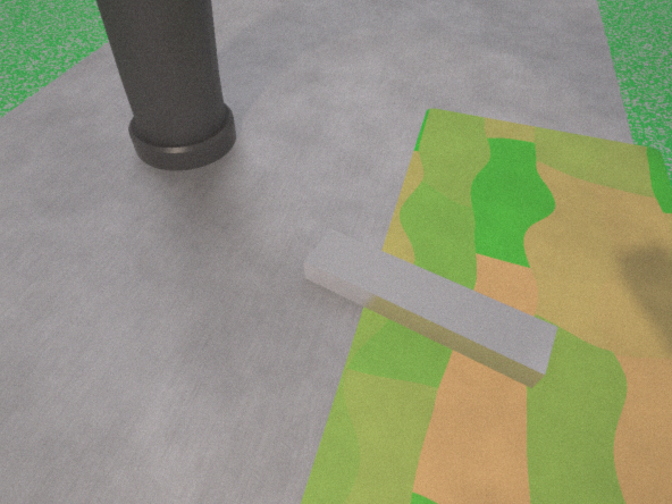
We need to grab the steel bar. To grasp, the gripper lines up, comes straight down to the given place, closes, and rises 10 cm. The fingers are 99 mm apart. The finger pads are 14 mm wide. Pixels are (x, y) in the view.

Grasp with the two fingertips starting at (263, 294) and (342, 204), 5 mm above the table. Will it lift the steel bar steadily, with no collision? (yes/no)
no
